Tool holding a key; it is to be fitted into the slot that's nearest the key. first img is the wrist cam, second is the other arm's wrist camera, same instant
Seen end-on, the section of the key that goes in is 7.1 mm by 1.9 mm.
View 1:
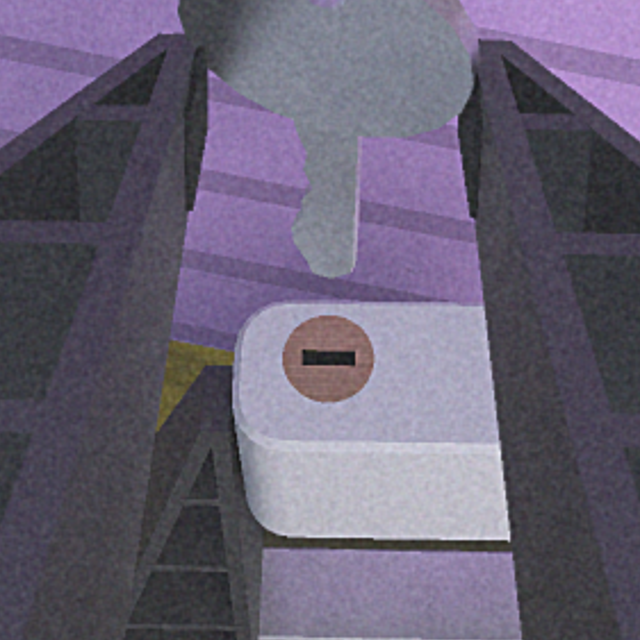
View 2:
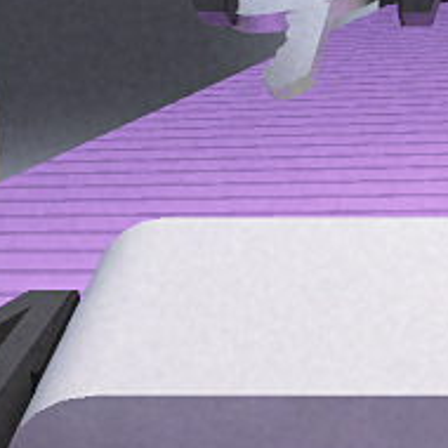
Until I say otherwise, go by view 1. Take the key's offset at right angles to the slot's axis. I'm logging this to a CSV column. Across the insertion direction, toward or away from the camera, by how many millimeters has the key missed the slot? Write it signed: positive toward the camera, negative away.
9.9
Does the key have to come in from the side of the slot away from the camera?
No
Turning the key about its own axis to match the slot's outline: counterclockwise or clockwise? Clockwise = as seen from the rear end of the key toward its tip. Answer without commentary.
Counterclockwise
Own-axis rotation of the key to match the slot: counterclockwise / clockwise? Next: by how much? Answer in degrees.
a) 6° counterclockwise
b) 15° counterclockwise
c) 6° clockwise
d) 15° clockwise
b
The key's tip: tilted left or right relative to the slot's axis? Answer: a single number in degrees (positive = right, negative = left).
-1
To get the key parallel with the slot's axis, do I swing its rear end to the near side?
No
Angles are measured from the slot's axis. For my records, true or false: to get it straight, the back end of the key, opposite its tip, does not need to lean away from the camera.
False
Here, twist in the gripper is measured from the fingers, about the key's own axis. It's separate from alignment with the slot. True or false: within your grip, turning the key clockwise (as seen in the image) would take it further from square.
True
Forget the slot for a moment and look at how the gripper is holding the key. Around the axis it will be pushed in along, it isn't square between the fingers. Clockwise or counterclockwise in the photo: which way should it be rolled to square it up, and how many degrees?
counterclockwise, 15 degrees
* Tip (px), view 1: [324, 268]
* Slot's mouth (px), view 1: [328, 358]
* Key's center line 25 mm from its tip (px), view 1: [325, 158]
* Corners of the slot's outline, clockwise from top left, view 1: [302, 350], [355, 350], [354, 366], [301, 365]
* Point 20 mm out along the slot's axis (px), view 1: [325, 292]
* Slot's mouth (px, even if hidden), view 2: [237, 334]
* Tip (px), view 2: [281, 94]
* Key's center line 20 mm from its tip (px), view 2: [299, 43]
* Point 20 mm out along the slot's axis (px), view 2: [259, 251]
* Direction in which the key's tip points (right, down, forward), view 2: [-0.02, 0.35, -0.94]
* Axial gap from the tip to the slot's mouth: 45.3 mm
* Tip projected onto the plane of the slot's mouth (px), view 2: [238, 242]
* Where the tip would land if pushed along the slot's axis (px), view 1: [330, 426]
